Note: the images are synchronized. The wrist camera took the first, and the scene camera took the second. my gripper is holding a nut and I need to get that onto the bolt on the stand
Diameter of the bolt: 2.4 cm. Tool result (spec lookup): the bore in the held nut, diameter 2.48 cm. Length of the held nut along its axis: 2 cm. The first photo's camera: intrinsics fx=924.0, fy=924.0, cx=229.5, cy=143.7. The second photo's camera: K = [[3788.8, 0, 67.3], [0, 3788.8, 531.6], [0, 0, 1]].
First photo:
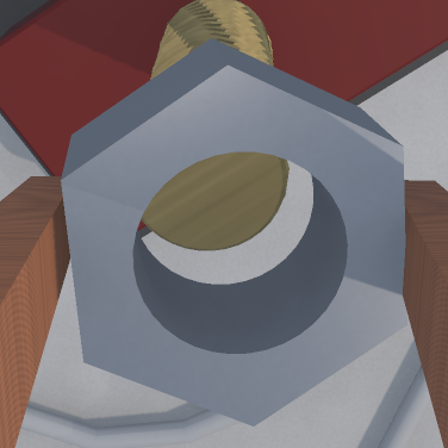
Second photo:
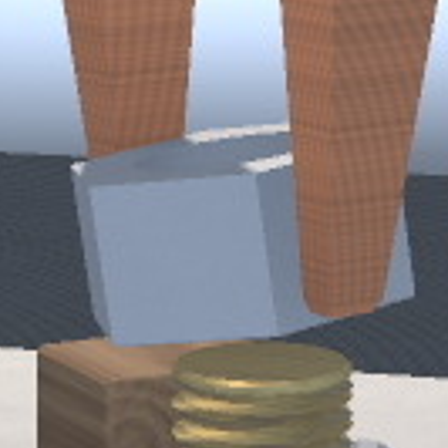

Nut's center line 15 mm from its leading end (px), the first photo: x=236, y=239

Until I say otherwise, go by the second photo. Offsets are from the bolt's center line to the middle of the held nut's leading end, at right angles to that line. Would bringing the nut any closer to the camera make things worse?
No
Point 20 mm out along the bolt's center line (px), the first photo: x=200, y=244
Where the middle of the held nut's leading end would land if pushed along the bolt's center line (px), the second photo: x=251, y=357
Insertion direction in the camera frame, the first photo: [0.01, -0.35, 0.94]
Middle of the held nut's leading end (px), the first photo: x=223, y=199
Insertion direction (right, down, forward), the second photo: [0.01, 0.96, 0.28]

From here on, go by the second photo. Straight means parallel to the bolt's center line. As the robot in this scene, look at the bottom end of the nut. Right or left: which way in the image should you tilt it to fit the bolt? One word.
left

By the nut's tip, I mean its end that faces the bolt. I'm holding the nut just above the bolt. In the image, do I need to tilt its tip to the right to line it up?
No

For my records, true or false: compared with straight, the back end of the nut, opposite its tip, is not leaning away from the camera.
False

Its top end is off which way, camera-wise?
Away from the camera.
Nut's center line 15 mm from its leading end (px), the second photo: x=235, y=192
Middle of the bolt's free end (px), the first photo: x=206, y=180
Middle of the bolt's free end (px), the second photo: x=262, y=361
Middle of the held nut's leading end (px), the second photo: x=251, y=308
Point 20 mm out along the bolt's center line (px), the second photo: x=263, y=207
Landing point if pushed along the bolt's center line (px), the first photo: x=224, y=181
